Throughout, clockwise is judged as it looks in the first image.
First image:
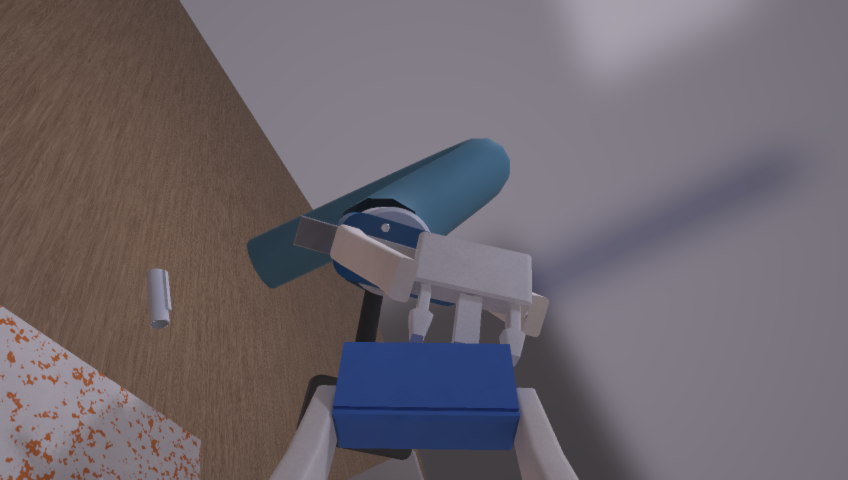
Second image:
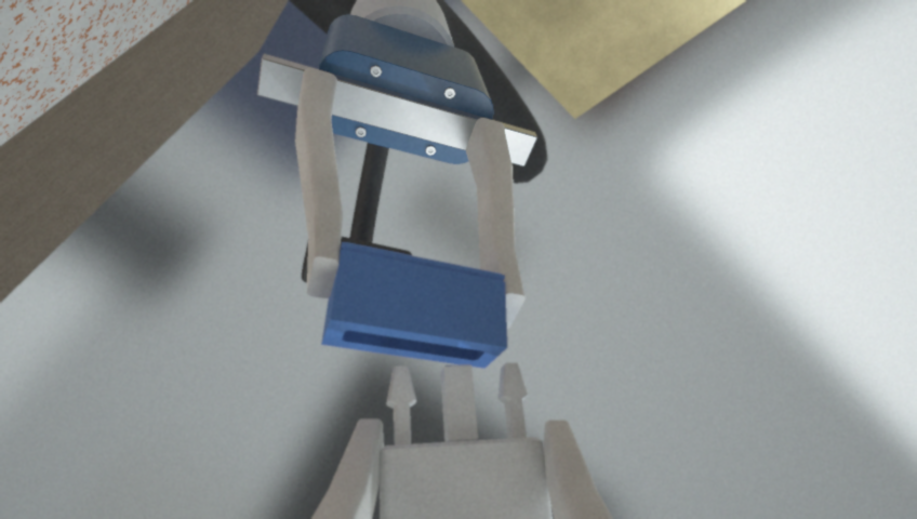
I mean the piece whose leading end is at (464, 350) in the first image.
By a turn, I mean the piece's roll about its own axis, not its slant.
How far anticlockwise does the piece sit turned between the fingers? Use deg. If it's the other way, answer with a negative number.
+10.7
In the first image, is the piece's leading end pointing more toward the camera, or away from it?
toward
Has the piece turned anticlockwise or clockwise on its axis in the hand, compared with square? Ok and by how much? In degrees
10.7° anticlockwise
